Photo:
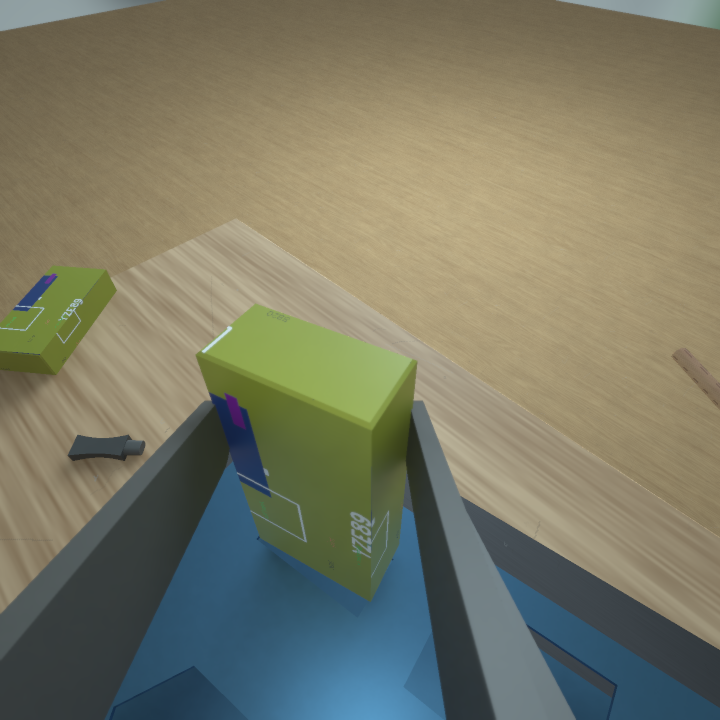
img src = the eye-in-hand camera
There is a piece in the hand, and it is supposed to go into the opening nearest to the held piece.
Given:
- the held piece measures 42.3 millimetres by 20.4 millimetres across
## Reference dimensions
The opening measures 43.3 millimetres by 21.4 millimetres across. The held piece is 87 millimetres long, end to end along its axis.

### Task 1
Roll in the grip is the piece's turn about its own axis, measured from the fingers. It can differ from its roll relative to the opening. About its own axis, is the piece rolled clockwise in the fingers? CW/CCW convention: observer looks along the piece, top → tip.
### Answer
yes
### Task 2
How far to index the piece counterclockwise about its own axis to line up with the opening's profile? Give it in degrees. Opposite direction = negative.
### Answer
-6
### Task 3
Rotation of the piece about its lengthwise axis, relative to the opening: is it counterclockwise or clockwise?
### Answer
counterclockwise
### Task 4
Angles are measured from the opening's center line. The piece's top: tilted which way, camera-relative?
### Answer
Away from the camera.
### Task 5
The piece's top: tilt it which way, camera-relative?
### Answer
Toward the camera.
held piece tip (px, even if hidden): (329, 542)
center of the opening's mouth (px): (323, 549)
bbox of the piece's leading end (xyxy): [264, 494, 395, 599]
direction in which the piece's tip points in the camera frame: [0.01, 0.73, 0.68]
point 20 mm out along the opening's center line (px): (319, 526)
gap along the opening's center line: 5.3 mm
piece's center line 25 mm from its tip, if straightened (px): (324, 512)
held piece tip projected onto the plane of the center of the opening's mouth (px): (330, 547)
